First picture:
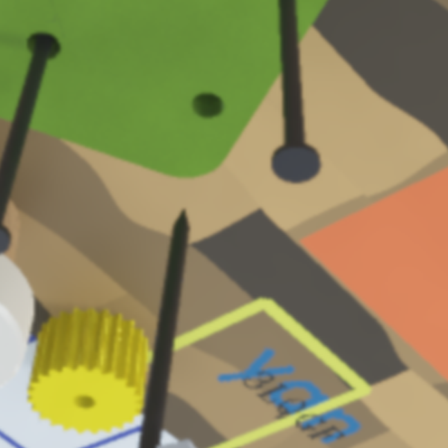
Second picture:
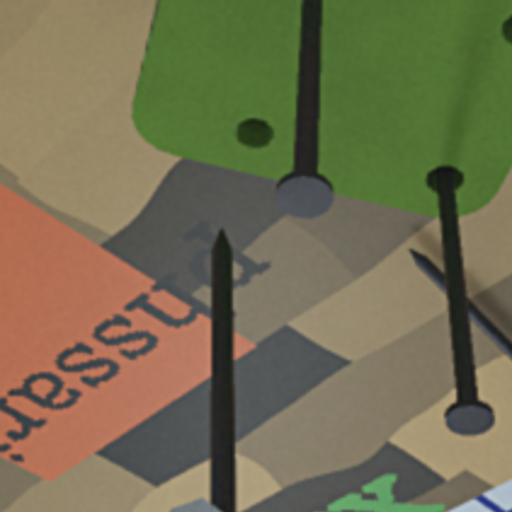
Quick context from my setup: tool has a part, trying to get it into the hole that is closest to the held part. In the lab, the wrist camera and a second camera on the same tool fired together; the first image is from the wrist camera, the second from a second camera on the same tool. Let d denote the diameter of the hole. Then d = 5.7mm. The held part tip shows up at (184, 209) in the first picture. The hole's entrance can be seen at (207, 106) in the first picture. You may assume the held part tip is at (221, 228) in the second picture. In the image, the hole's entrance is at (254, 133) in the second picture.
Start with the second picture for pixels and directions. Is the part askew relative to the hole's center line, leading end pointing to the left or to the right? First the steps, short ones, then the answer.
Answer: Leading end at (221, 228)
30 mm back along its center line: (222, 417)
If it were straight, that would be at (198, 427)
The difference has a component of 23.5 px to the right
At about 9.03 px/mm, that's 23.5 / 9.03 = 2.6 mm
Its rear end leans asin(2.6 / 30) = 5° that way, so its leading end points to the left
Final answer: left

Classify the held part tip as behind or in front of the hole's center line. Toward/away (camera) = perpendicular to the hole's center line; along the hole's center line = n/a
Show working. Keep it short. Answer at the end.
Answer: The second picture: leading end at (221, 228), hole at (254, 133)
The first picture: leading end at (184, 209), hole at (207, 106)
Let g be the gap along the axis, d the offset away from the second picture's camera, and s the offset to the right in the second picture
s ≈ -3.1 mm
In the second picture it looks 12.9 mm out along the axis: 0.67 g + 0.74 d + 0.01 s = 12.9
In the first picture it looks -2.8 mm across the axis (right is positive): 0.98 d + 0.2 s = -2.8
Solving: g = 21.8 mm, d = -2.2 mm
Final answer: in front

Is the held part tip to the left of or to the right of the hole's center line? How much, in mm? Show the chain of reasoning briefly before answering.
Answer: Leading end at (221, 228), hole at (254, 133)
Gap along the axis ≈ 21.8 mm
Pushed straight in, it lands at (234, 120)
Its miss has a component of 21.1 px to the left
Scale that way ≈ 6.72 px/mm
Offset = 21.1 / 6.72 = 3.1 mm
Final answer: left, 3.1 mm

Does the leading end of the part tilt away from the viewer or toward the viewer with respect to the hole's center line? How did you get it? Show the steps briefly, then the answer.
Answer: Leading end at (221, 228)
30 mm back along its center line: (222, 417)
If it were straight, that would be at (198, 427)
The difference has a component of 10.5 px toward the viewer
At about 5.42 px/mm, that's 10.5 / 5.42 = 1.9 mm
Its rear end leans asin(1.9 / 30) = 4° that way, so its leading end points away from the viewer
Final answer: away
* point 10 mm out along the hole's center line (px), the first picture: (205, 145)
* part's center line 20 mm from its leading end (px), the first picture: (169, 306)
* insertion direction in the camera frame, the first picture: [0.04, -0.57, 0.82]
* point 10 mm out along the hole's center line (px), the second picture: (249, 180)
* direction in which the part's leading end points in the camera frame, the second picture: [-0.05, -0.52, 0.85]
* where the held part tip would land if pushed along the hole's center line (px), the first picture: (190, 116)

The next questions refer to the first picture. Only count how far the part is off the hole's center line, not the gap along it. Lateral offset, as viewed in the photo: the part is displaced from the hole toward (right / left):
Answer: Left

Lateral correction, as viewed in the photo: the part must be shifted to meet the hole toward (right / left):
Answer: Right

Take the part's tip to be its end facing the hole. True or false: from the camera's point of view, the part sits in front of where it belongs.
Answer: False

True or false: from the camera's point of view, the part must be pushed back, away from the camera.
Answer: False
